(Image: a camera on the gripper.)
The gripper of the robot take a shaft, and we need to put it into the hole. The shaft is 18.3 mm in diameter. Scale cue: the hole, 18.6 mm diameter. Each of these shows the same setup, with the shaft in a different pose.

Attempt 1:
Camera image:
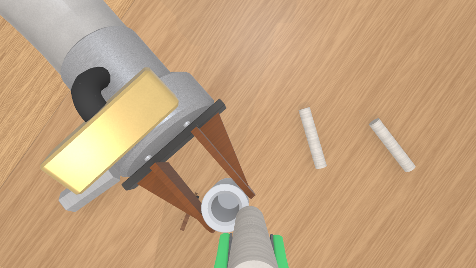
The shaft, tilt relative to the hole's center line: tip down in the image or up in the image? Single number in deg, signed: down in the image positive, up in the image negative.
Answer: 0.3
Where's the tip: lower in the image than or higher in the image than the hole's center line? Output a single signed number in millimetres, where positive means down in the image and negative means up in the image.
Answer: 7

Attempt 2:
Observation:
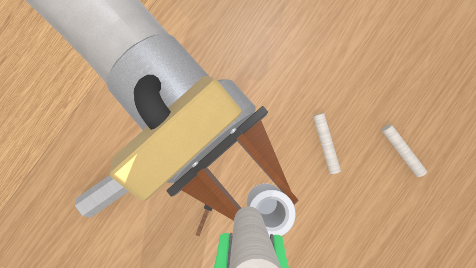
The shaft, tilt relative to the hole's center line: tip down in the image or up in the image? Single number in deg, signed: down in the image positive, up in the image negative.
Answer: 0.0
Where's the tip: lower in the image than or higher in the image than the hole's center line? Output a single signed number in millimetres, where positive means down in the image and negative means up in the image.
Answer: 4

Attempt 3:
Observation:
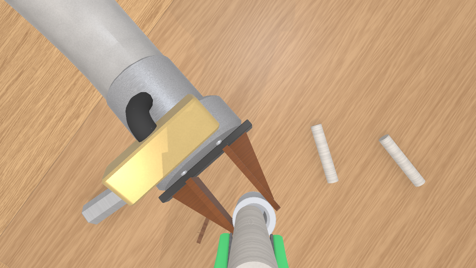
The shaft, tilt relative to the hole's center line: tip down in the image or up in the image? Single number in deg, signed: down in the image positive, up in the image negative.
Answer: -2.7
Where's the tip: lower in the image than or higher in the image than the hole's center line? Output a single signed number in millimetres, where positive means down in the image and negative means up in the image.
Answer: -3
